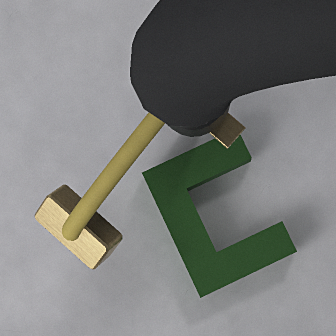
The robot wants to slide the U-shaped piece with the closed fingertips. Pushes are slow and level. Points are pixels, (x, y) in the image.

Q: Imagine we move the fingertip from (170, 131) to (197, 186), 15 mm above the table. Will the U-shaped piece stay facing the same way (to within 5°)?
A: Yes
